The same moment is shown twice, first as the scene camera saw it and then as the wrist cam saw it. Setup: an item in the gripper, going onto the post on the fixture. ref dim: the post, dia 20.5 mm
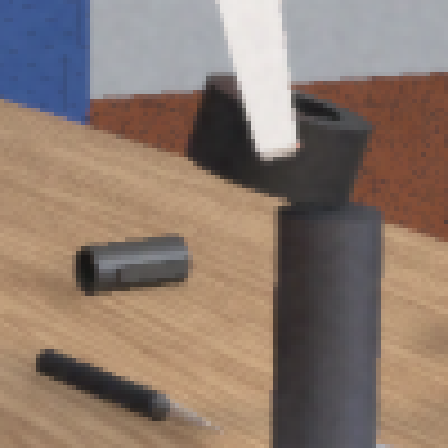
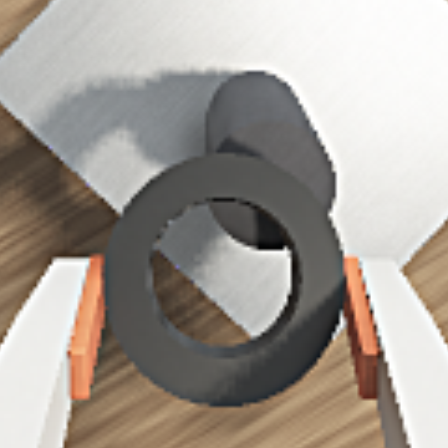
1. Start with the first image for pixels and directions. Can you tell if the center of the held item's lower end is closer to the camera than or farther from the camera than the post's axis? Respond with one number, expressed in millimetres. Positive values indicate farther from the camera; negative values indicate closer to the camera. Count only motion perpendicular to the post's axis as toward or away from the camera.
7

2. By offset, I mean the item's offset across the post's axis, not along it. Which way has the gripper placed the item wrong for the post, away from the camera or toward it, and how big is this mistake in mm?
Away from the camera, 7 mm.

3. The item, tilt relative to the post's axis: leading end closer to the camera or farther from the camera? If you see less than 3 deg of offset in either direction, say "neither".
neither

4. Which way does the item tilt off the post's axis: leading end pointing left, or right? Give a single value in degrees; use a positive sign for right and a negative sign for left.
-15.5

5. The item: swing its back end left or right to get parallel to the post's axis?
Left
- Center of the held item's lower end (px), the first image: [266, 177]
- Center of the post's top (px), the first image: [329, 211]
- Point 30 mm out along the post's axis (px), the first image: [333, 55]
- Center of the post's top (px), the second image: [271, 185]
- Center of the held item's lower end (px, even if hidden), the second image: [222, 272]
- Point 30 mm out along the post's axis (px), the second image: [284, 240]
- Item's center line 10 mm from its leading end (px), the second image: [223, 275]
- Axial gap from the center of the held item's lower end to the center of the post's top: 5 mm
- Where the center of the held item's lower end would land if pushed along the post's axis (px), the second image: [221, 262]
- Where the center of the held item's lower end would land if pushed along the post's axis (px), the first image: [266, 201]
